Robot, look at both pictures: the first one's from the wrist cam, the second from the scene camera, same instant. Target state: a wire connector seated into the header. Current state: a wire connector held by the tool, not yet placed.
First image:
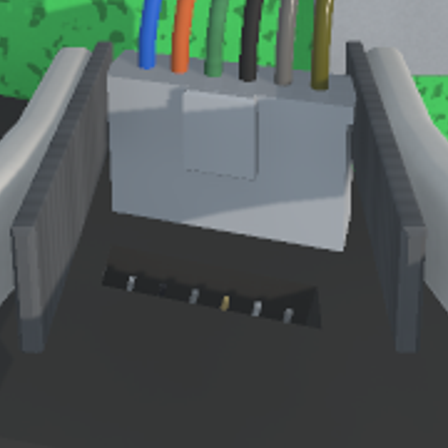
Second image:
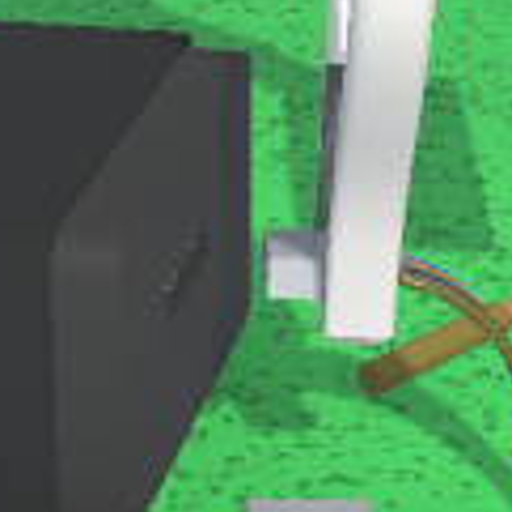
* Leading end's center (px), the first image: [231, 214]
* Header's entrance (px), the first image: [213, 285]
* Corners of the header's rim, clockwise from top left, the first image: [111, 244], [317, 286], [321, 329], [100, 285]
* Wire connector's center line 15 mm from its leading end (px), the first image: [230, 102]
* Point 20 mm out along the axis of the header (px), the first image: [249, 155]
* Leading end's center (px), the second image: [265, 262]
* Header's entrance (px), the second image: [188, 270]
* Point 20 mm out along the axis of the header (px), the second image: [304, 281]
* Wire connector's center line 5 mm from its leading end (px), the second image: [295, 263]
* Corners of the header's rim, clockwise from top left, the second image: [208, 219], [208, 255], [168, 325], [167, 287]
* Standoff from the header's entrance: 13.2 mm
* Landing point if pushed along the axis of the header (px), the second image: [189, 255]
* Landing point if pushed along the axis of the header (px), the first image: [207, 301]

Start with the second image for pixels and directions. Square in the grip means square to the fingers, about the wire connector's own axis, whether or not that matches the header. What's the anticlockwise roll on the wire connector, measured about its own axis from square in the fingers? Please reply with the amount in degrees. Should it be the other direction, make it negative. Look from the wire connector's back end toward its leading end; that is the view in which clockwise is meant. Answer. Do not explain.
-15

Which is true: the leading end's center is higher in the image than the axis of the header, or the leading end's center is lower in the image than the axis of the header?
Higher

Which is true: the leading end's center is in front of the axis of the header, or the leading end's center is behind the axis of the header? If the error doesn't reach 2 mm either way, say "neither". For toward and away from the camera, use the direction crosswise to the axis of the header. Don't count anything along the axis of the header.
neither

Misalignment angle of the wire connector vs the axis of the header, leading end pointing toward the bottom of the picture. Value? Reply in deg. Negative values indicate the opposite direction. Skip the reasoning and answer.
3

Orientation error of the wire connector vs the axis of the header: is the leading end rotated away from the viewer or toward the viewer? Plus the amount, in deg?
Toward, 13 degrees

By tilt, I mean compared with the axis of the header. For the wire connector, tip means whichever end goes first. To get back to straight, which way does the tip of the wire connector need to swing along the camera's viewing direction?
Away from the camera

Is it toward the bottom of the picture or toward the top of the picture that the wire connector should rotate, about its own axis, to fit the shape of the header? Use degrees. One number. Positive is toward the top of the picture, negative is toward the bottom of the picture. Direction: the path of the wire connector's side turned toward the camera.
-15

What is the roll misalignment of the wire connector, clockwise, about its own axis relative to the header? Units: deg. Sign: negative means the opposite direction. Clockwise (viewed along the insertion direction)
15

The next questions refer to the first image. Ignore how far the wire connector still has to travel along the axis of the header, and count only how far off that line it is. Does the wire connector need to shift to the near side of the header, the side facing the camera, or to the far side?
far
